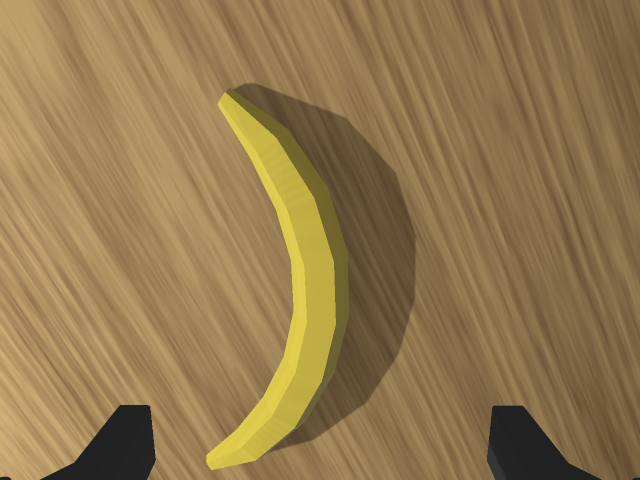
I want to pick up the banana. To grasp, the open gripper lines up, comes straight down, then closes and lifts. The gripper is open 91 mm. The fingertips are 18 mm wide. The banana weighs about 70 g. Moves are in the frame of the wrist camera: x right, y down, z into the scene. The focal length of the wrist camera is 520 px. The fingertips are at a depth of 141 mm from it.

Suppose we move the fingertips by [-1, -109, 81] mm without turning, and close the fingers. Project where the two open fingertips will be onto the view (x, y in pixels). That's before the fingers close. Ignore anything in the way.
[212, 108] and [425, 108]

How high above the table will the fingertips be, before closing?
11 mm

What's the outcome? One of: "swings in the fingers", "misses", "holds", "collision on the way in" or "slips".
slips

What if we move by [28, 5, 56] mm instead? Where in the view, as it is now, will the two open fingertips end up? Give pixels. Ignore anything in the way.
[273, 391] and [513, 391]

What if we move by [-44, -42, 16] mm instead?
[24, 273] and [326, 273]

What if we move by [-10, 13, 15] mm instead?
[136, 459] and [440, 460]
